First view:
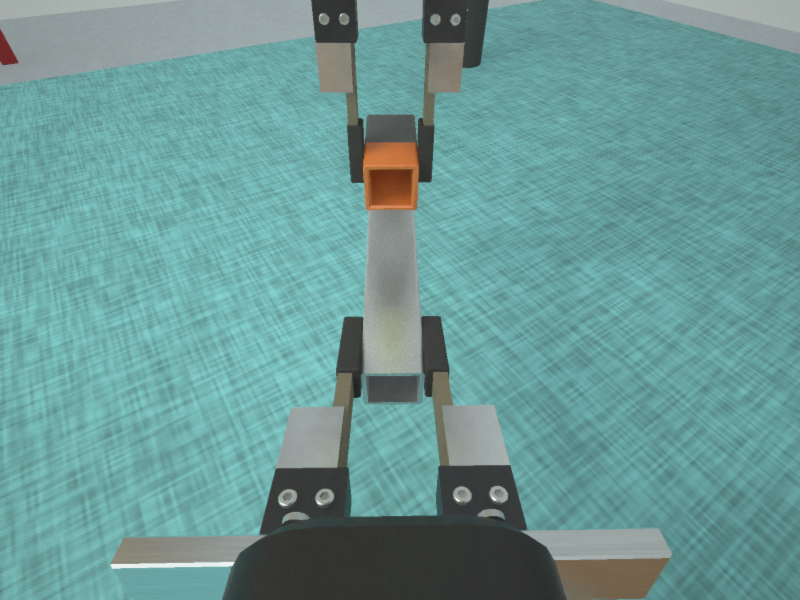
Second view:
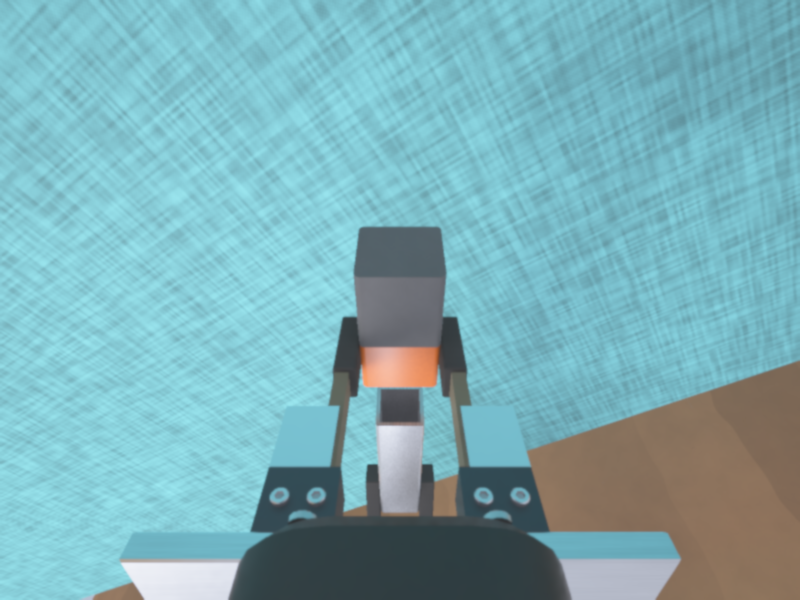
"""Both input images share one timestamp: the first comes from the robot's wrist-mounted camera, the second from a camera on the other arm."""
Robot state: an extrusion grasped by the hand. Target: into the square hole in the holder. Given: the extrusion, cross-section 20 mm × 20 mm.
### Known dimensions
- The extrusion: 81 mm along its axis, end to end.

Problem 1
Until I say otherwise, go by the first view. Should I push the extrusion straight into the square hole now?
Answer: Yes. It's lined up and straight, so push it straight in.
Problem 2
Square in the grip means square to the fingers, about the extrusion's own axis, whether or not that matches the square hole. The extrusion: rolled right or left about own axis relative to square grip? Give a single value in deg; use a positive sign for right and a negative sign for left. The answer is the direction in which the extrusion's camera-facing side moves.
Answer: 0
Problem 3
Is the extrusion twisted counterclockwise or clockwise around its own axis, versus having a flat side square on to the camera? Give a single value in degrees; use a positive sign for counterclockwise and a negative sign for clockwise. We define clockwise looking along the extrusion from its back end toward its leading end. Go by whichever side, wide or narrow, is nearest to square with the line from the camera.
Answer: 0
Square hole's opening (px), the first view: (391, 189)
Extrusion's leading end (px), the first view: (391, 228)
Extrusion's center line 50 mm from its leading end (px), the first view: (392, 315)
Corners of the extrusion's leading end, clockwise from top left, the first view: (368, 210), (414, 210), (413, 245), (370, 245)
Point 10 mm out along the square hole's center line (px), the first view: (391, 201)
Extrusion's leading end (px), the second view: (400, 405)
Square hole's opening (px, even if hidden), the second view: (400, 359)
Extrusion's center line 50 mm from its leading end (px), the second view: (400, 464)
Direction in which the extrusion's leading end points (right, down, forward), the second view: [0.00, -0.75, -0.66]
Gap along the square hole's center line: 30 mm
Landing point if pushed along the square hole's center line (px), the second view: (400, 359)
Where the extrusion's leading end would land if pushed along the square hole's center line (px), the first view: (391, 189)
